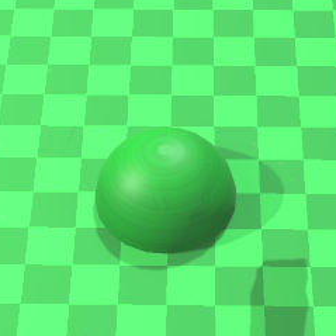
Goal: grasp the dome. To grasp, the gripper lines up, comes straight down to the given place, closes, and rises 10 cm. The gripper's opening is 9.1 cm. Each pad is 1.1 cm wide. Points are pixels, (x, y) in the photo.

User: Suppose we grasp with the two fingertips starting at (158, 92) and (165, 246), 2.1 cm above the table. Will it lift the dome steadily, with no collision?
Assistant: No
